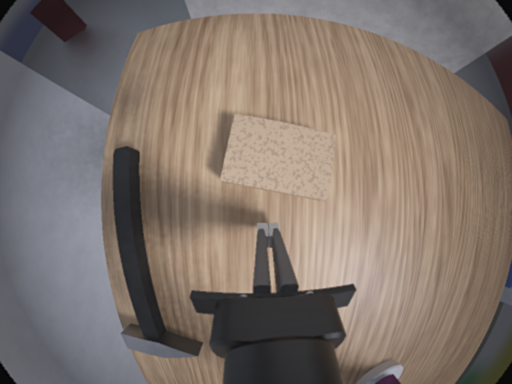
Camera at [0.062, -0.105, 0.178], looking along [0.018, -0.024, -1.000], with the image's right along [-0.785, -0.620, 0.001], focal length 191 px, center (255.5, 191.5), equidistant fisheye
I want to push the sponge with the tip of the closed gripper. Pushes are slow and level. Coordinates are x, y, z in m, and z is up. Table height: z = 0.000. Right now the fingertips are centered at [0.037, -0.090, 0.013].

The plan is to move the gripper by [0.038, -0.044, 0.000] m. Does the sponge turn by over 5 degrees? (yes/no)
yes
